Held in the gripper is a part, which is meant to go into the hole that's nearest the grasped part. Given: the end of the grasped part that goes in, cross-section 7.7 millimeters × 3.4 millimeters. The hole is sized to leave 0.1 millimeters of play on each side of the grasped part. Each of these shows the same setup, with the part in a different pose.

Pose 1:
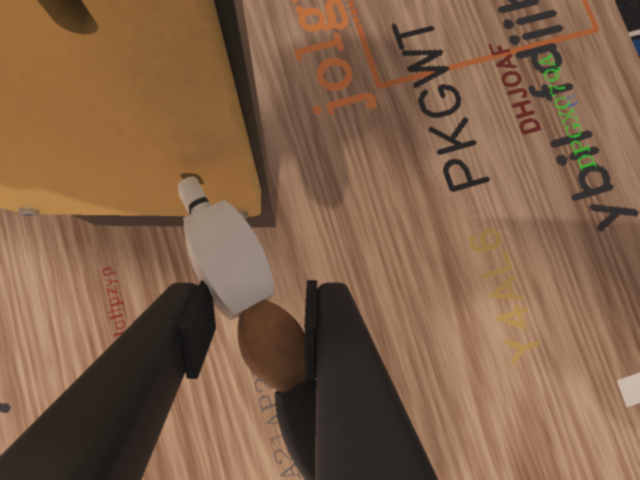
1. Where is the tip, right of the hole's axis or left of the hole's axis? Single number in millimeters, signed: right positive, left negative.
-0.9
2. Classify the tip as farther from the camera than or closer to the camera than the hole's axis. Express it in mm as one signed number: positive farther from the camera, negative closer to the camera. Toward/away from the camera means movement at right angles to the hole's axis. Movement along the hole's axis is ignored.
-6.6
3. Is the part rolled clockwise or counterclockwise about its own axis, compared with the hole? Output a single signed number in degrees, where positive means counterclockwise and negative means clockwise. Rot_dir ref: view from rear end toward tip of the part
-13

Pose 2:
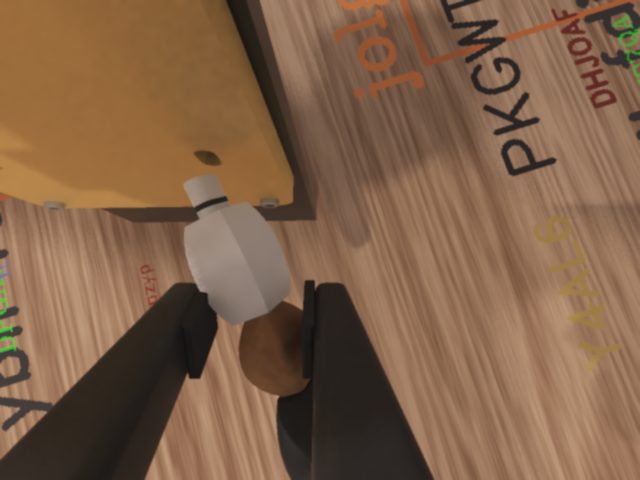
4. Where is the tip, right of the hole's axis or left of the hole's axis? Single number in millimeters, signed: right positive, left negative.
-1.3
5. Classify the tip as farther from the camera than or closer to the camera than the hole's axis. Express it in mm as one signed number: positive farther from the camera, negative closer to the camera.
-0.8
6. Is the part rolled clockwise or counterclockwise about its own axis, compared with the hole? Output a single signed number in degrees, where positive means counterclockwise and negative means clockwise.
19
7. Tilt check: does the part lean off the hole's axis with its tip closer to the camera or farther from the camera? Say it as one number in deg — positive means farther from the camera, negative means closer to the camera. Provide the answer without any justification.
-6

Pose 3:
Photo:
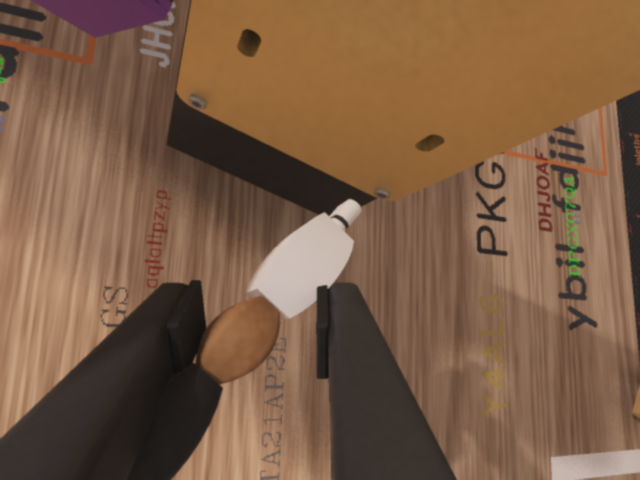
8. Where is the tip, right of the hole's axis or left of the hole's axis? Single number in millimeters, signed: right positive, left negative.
-11.4
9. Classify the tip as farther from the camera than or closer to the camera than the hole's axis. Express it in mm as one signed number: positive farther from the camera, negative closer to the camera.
-3.2
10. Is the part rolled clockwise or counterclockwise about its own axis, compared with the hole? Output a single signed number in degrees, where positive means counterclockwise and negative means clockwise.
2
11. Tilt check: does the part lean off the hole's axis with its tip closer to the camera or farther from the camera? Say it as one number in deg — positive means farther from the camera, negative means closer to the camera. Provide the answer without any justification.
10

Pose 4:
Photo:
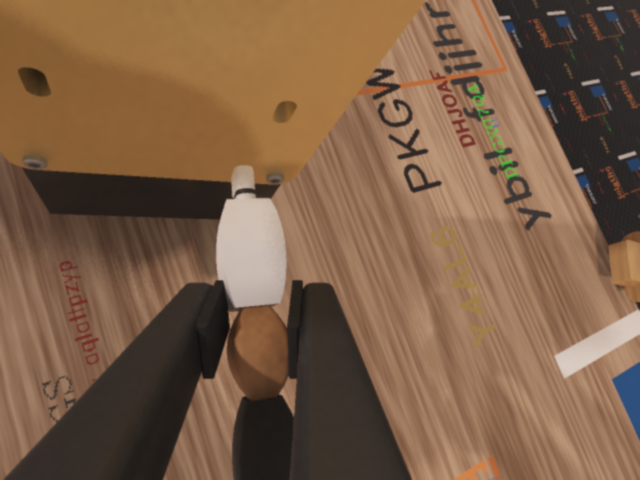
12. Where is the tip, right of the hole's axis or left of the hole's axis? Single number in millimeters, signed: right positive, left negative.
-8.4
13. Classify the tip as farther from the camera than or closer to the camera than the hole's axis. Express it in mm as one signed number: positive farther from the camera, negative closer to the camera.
1.0
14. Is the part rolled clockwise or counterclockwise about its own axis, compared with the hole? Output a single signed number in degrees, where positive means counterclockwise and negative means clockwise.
3
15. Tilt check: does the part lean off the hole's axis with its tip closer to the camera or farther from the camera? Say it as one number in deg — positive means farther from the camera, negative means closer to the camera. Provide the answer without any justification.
-3

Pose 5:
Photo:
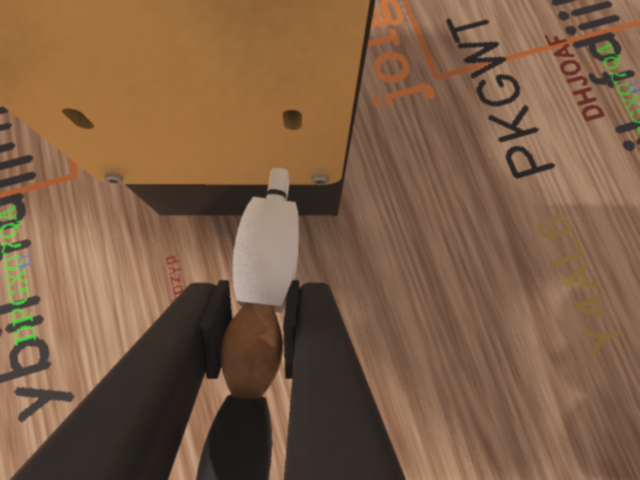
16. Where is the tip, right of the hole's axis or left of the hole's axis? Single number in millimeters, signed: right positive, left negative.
-2.1
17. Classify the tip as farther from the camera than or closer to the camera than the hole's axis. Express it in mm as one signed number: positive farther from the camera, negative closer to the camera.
0.3
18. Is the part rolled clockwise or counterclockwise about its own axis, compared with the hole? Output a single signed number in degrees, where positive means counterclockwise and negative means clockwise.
-2
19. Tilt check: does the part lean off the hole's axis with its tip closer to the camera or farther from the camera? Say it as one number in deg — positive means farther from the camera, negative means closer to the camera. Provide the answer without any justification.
2

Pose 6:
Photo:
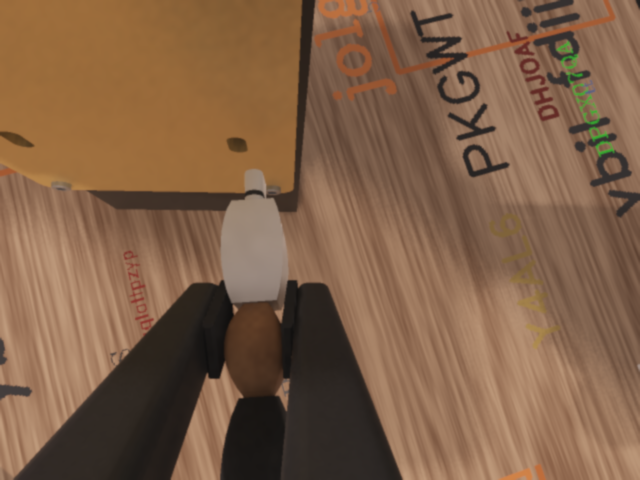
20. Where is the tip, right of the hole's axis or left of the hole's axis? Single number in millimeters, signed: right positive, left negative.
3.6
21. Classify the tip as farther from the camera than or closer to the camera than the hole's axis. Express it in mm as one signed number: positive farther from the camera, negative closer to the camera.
-1.3
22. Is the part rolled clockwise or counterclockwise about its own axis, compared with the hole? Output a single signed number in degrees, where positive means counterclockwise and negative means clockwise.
4
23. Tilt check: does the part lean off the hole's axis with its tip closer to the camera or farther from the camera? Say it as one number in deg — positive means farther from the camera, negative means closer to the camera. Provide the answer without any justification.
10

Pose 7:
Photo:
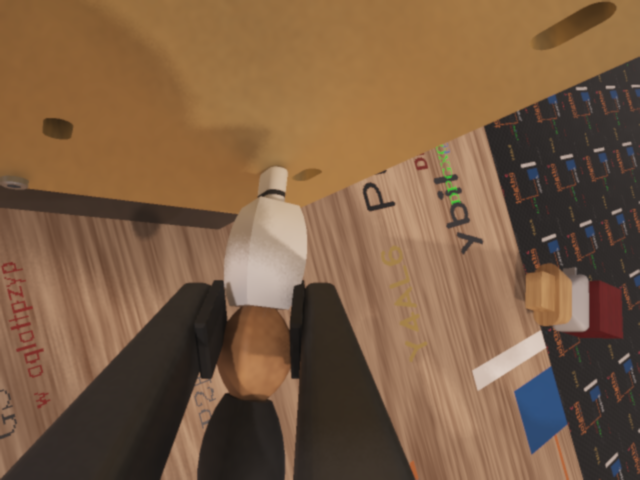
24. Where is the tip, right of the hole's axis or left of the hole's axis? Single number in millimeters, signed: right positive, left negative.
-6.1
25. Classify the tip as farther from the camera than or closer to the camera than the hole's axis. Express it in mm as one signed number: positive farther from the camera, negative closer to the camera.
-1.9
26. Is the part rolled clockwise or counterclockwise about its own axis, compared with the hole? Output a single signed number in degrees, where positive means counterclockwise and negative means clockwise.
3
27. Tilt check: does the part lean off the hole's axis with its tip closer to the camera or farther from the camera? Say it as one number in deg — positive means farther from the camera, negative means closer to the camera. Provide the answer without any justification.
2
